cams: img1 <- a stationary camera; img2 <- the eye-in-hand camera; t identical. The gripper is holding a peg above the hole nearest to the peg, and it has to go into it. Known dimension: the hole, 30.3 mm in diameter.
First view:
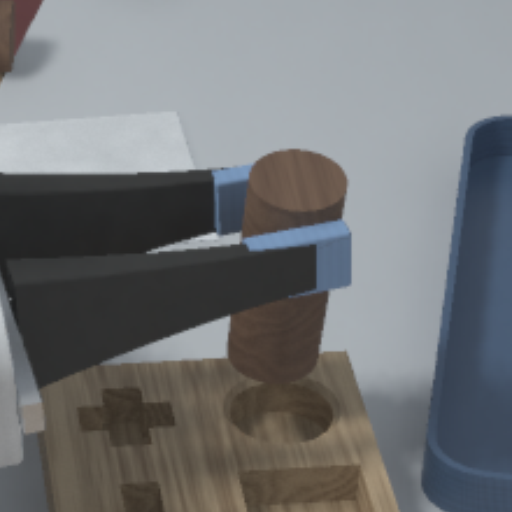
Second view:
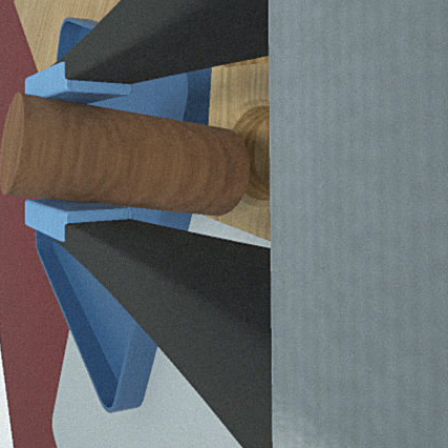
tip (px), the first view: (272, 352)
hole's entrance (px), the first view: (281, 407)
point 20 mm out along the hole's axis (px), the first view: (286, 352)
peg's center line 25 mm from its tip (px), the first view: (282, 287)
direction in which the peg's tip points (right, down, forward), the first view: [0.03, 0.68, 0.73]
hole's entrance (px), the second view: (255, 153)
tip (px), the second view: (217, 171)
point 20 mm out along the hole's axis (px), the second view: (202, 153)
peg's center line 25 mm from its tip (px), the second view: (144, 161)
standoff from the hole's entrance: 1.64 cm
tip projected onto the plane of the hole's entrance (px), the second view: (261, 171)
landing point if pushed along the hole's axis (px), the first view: (268, 397)
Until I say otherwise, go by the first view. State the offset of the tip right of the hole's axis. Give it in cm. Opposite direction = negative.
-0.41
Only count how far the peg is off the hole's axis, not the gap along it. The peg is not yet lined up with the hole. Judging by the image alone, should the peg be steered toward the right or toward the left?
Toward the right
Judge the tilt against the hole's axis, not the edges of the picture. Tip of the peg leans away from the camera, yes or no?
Yes
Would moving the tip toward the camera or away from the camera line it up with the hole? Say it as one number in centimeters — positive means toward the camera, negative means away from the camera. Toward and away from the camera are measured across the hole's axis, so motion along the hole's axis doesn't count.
+0.46
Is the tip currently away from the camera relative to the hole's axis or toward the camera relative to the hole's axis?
away
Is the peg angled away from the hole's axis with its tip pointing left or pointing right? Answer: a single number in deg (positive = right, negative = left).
-3
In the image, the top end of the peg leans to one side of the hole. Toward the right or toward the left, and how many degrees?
Toward the right, 3°
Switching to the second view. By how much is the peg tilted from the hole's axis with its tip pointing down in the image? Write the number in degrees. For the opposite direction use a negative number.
+7
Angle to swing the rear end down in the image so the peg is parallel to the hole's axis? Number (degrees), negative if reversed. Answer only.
+7
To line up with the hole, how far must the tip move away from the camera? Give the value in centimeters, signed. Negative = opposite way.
+0.23
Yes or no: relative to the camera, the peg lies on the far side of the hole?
No
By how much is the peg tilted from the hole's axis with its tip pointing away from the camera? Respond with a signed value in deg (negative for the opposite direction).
0
